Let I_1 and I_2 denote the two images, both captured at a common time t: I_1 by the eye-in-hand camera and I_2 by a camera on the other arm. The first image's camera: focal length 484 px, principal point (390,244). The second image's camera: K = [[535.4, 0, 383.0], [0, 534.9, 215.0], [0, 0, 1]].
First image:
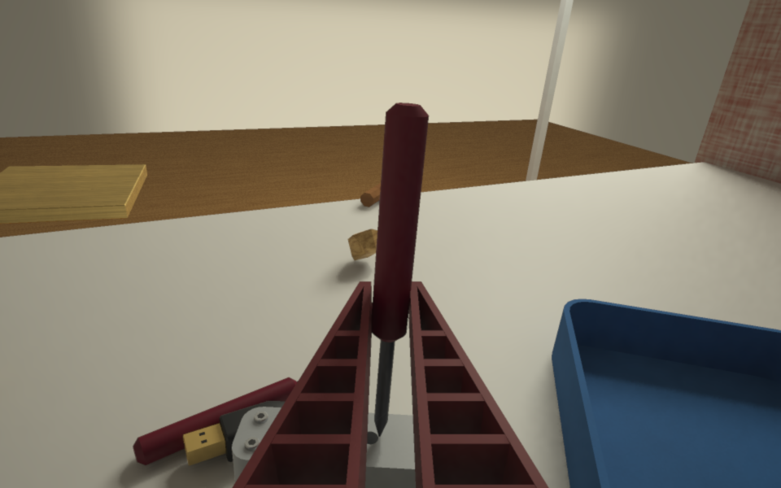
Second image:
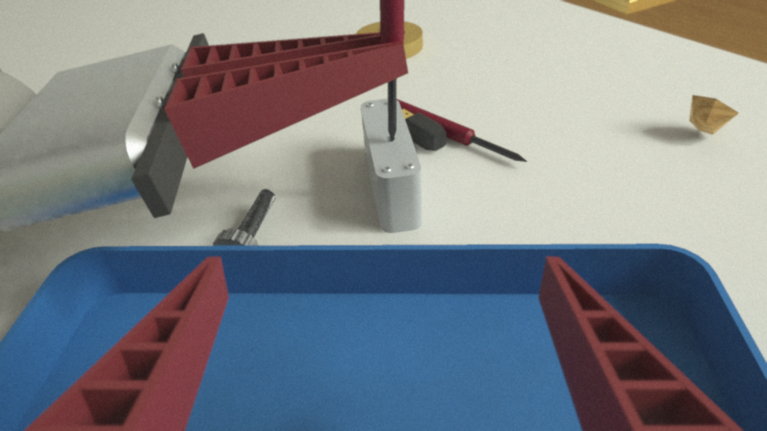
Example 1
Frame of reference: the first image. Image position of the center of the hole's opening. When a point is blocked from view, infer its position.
(370,437)

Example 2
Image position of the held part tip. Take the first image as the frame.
(379,436)

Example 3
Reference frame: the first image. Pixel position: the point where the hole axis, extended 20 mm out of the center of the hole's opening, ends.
(374,382)

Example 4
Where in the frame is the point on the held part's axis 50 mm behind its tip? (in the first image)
(393,279)

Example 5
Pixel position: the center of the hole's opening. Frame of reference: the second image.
(389,138)

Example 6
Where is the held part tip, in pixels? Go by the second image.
(392,141)

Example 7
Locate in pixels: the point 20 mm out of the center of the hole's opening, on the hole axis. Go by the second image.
(387,99)

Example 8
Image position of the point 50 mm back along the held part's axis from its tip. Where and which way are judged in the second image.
(392,32)

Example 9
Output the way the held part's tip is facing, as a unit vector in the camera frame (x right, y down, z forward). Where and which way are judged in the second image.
[0.01, 0.76, 0.65]

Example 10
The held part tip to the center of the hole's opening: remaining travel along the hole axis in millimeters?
0.2 mm

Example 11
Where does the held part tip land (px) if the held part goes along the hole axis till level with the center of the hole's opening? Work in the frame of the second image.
(392,141)

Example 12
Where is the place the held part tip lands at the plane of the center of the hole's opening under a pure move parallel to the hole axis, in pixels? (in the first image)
(379,436)

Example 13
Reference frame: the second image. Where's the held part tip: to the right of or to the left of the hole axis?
right

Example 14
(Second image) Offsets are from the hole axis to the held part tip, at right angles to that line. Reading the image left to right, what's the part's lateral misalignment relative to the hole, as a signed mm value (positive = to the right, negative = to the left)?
+1.0 mm

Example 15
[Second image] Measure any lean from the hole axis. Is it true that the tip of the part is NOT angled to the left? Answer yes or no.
no

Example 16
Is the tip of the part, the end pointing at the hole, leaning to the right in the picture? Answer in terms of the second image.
No

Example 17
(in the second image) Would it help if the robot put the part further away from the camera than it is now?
Yes

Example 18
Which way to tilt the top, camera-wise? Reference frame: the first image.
Toward the camera.
